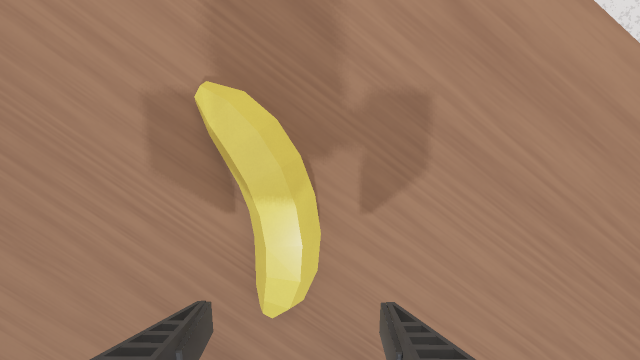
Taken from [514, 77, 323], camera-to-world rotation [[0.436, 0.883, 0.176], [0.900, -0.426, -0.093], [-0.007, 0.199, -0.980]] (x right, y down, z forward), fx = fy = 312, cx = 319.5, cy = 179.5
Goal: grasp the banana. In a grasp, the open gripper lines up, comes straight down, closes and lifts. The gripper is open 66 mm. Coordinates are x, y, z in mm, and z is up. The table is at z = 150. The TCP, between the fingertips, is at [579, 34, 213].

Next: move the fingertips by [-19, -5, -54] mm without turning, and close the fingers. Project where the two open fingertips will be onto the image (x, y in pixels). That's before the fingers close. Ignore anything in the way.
[221, 231] and [340, 231]

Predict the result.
It's held firmly, and lifts cleanly.

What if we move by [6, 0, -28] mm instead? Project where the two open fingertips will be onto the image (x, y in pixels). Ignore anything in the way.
[238, 289] and [374, 290]

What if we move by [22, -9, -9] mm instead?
[227, 350] and [377, 351]
